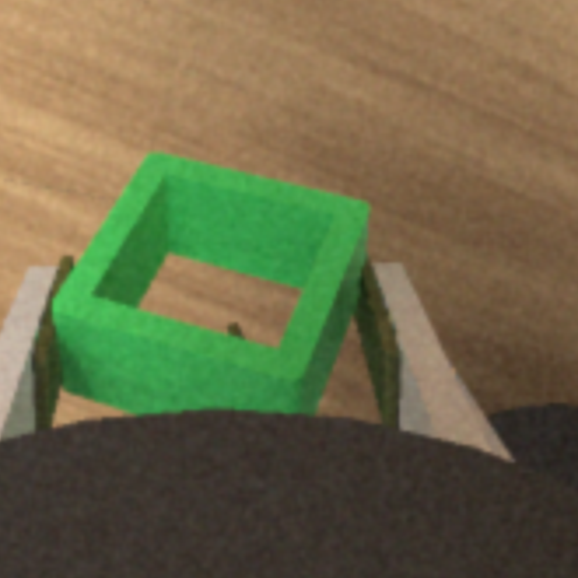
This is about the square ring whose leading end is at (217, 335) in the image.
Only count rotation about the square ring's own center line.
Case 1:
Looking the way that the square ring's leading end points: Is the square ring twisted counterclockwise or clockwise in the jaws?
Clockwise
